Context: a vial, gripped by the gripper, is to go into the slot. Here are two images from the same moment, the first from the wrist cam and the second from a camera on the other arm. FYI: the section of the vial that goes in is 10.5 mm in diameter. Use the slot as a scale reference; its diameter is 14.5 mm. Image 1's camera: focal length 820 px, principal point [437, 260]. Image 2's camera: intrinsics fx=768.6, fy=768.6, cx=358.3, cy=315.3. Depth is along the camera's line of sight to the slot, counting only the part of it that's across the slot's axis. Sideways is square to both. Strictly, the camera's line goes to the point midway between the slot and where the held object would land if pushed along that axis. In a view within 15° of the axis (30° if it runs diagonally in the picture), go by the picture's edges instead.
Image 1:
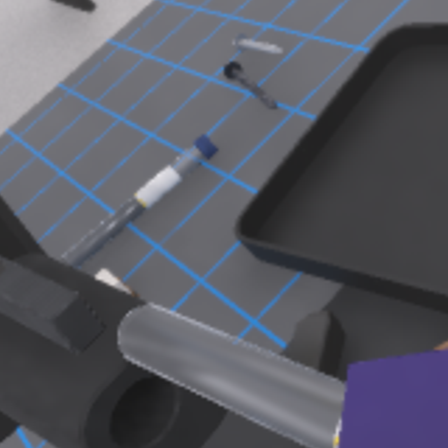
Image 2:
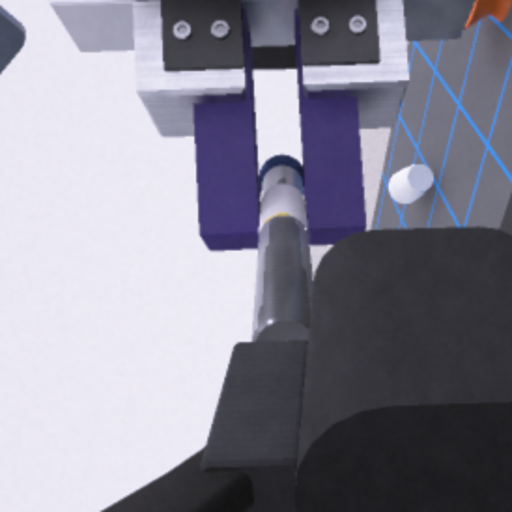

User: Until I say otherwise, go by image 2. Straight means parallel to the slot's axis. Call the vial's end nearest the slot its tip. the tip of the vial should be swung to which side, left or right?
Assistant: left
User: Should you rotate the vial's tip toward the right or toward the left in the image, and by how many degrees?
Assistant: Toward the left, 4°
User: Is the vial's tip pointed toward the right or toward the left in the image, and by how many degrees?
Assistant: Toward the right, 4°
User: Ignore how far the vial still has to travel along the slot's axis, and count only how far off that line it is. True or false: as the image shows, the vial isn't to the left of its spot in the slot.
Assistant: False
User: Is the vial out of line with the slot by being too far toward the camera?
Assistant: No
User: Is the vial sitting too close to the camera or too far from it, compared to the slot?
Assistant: Too far
